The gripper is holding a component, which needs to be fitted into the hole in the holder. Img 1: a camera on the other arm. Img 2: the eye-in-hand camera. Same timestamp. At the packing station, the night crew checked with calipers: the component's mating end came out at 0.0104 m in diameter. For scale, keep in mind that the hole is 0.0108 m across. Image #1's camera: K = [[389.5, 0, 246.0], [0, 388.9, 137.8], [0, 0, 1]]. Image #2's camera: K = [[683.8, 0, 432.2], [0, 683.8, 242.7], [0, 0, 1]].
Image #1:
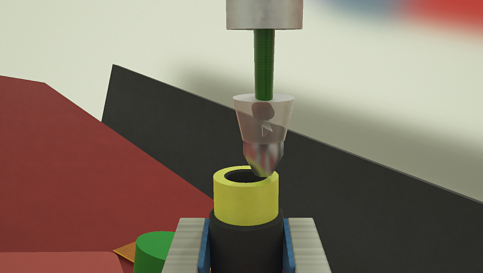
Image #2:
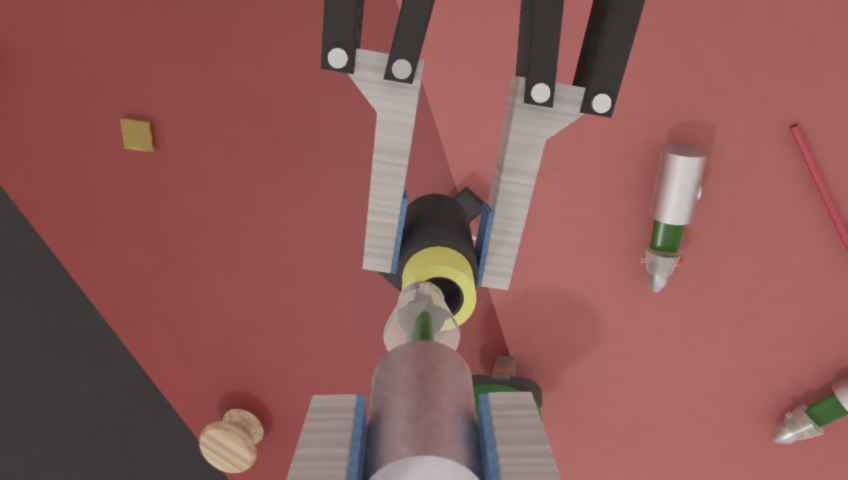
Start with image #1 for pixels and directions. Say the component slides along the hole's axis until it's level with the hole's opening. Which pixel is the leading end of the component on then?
[263, 178]
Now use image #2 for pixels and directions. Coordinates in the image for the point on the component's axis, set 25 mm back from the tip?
[421, 347]
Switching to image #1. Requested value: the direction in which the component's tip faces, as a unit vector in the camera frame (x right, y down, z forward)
[0.00, 0.97, 0.25]
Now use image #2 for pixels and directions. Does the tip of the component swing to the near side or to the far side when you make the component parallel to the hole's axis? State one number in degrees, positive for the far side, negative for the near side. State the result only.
-1
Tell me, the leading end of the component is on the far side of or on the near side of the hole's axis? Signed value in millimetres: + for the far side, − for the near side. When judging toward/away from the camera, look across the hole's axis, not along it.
-3
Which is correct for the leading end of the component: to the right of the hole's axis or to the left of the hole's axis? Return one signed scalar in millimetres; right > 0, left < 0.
-4
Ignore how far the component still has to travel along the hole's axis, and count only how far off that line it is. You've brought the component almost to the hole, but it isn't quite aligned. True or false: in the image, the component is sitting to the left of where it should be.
True
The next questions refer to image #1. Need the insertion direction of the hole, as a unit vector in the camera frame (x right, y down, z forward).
[0.01, 0.97, 0.23]
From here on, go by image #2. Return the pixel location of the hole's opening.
[438, 299]
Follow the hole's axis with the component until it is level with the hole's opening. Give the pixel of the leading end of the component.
[421, 288]
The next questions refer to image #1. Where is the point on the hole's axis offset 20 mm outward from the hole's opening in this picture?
[245, 102]
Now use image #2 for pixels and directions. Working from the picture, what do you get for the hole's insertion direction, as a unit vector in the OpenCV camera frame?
[-0.02, -0.41, 0.91]
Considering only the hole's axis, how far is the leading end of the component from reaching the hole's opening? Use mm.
1 mm
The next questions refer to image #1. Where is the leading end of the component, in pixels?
[263, 173]
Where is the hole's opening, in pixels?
[245, 175]
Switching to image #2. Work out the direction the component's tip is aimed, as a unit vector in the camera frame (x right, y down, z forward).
[-0.02, -0.40, 0.92]
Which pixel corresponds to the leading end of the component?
[421, 290]
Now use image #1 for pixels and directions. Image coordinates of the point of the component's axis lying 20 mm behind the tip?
[263, 99]
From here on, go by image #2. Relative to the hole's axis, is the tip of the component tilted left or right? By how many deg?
0°
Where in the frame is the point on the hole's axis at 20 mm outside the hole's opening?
[441, 345]
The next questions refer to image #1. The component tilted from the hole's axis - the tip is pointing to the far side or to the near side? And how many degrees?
1° to the far side
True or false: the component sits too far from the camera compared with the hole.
False
